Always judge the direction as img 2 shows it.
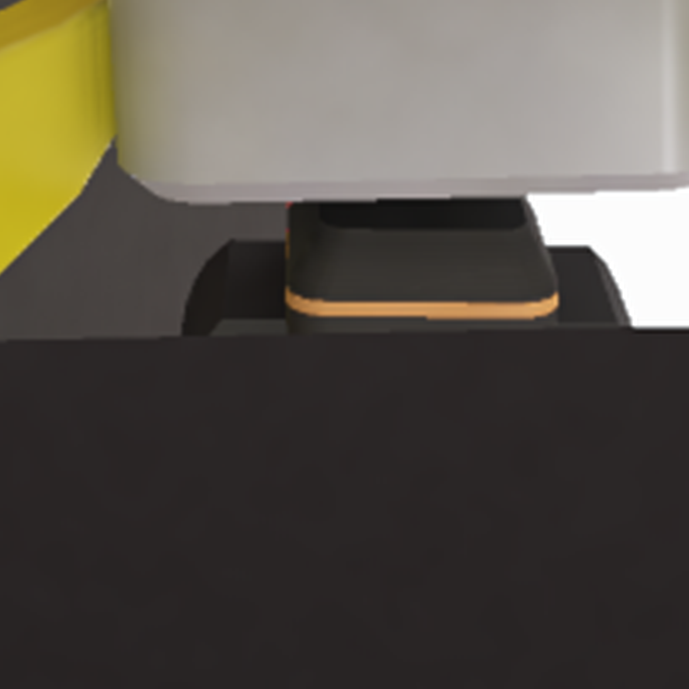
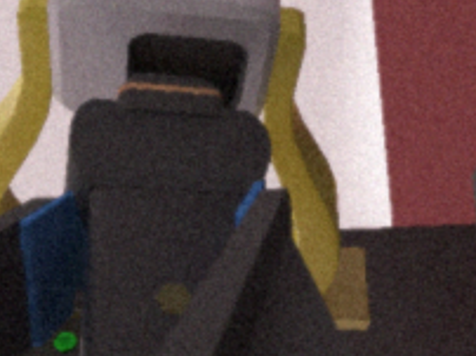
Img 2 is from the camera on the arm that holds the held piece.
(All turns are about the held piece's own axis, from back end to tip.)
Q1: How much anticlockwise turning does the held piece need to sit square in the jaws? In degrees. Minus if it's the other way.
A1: 19
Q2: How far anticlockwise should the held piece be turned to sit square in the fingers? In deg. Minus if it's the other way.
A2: 19
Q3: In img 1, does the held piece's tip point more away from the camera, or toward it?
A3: toward
